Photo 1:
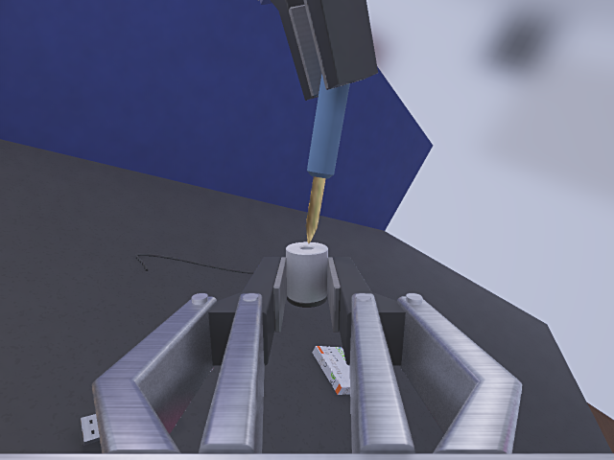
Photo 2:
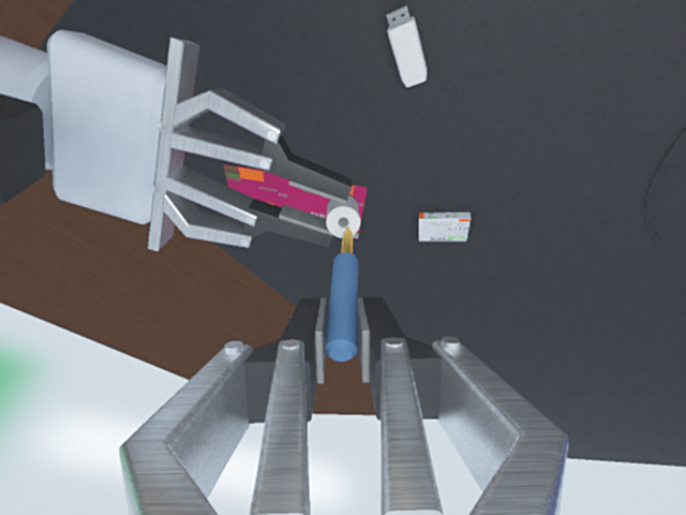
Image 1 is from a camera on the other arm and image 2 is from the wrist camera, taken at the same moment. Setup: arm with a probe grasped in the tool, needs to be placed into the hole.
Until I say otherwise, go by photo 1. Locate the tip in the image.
[308, 243]

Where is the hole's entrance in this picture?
[306, 247]

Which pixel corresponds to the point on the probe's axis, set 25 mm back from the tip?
[317, 190]

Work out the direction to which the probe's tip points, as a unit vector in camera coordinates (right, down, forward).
[-0.16, 0.96, 0.23]

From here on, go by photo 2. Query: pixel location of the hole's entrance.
[343, 222]

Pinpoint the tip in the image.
[348, 226]

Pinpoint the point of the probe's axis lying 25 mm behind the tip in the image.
[346, 252]

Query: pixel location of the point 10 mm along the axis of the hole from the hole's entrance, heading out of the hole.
[343, 230]

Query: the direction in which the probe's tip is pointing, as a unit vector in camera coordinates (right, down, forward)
[0.04, -0.61, 0.79]

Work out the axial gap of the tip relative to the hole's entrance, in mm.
1.0 mm

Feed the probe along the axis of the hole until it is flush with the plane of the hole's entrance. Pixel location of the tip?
[348, 225]

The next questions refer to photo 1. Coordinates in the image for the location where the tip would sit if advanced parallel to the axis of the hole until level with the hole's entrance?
[308, 245]

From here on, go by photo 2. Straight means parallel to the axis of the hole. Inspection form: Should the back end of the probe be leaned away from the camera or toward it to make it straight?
The back end should be leaned 8.1° toward the camera.

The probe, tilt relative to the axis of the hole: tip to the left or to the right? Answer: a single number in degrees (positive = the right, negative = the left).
+3.8

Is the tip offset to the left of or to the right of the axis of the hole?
right

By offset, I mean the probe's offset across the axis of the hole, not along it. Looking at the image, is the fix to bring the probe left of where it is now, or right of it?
The fix is to bring it left.

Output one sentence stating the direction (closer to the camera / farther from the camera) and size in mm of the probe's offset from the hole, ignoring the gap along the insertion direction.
The probe is 2.0 mm farther from the camera.

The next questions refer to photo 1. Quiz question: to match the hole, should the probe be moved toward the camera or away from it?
Toward it

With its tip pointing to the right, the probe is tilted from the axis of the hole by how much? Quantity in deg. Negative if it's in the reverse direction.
-8.9

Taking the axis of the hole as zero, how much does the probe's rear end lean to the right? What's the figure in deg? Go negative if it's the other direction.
+8.9
